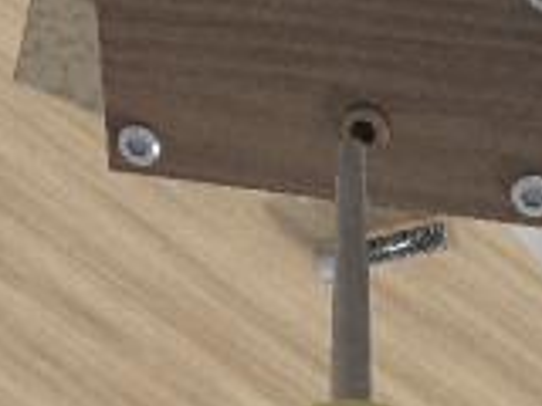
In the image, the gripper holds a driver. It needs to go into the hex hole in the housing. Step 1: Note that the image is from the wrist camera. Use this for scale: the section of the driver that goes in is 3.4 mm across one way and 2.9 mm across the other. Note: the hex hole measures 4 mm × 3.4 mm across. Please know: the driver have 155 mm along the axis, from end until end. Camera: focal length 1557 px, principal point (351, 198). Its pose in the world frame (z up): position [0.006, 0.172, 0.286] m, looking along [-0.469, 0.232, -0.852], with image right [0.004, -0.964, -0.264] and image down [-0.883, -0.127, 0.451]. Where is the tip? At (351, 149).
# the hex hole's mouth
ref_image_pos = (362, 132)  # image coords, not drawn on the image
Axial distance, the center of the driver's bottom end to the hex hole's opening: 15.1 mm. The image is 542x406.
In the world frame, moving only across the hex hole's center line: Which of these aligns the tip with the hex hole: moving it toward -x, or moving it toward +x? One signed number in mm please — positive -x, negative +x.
5.0
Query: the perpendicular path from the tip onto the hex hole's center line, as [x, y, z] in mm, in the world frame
[-5.0, 2.5, 0.0]
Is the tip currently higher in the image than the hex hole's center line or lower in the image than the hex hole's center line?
higher
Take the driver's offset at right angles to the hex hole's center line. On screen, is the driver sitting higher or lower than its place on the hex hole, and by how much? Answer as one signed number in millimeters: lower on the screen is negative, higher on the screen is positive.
+5.0 mm
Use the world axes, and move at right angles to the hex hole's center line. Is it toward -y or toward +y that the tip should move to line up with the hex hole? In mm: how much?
2.5 mm +y
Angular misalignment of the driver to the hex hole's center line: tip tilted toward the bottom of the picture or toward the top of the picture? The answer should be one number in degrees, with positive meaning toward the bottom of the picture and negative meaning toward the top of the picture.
9
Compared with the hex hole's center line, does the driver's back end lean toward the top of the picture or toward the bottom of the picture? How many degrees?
9° up
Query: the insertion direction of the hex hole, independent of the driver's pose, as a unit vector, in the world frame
[0.00, 0.00, -1.00]
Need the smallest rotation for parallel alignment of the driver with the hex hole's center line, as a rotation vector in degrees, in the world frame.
[-15, -9, 0]
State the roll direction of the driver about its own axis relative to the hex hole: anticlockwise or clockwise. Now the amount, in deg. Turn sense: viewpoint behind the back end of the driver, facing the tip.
Can't tell exactly from this view: probably between 8° clockwise and 26° anticlockwise. I'd look again from closer, or from another side.
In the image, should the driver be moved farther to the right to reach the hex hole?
No
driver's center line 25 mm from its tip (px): (351, 219)
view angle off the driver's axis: 17°
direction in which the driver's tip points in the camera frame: [0.00, -0.32, 0.95]
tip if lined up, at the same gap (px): (330, 183)
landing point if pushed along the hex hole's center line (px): (382, 99)
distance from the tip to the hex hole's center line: 5.6 mm
